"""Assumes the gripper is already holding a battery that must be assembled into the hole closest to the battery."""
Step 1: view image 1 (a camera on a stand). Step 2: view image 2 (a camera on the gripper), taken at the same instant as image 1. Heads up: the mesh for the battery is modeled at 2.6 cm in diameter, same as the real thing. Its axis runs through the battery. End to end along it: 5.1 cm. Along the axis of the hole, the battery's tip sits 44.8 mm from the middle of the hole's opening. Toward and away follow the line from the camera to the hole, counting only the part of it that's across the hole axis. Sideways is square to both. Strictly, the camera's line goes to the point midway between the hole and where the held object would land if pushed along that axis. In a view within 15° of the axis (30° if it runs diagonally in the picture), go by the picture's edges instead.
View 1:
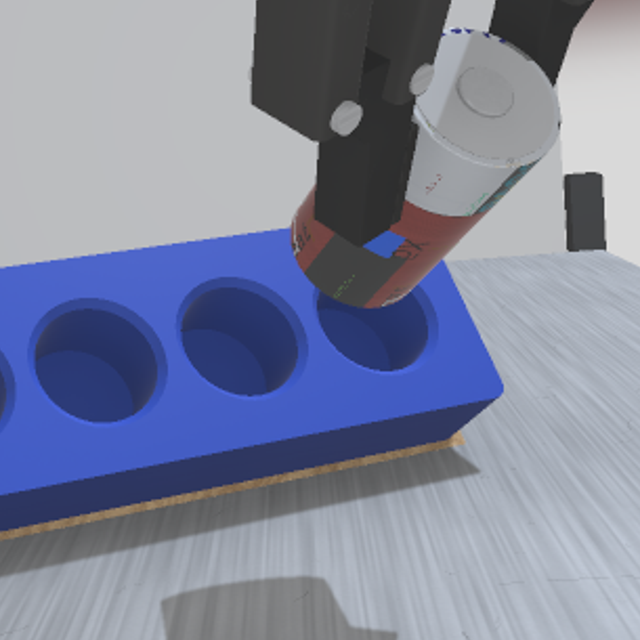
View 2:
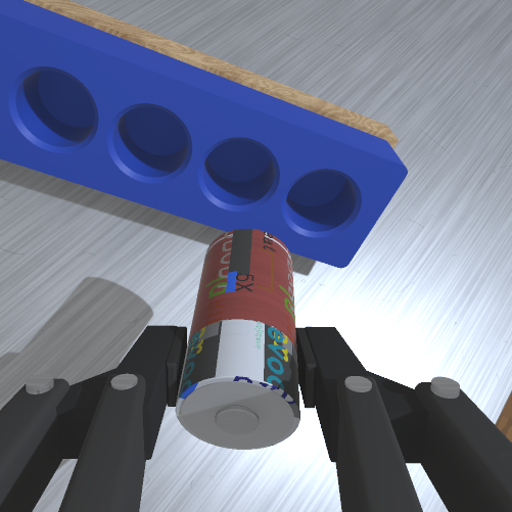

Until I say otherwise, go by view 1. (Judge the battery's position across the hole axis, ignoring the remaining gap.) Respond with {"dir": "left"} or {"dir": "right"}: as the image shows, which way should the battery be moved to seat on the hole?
{"dir": "left"}
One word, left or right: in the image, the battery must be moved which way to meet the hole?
left
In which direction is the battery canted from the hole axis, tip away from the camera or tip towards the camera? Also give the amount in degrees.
Away, 4 degrees
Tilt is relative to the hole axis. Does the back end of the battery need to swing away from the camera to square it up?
Yes
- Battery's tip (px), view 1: (355, 247)
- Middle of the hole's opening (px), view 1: (242, 336)
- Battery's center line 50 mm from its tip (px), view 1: (483, 94)
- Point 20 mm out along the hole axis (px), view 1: (274, 292)
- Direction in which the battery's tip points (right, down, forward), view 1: [-0.17, 0.45, 0.88]
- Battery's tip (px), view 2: (248, 263)
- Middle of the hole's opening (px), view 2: (238, 176)
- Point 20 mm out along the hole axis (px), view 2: (238, 202)
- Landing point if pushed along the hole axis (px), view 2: (246, 191)
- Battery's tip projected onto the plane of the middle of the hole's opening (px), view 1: (271, 353)
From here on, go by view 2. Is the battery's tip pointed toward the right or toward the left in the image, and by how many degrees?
Toward the right, 3°
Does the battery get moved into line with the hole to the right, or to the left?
left
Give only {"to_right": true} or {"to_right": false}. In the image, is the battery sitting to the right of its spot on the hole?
{"to_right": true}
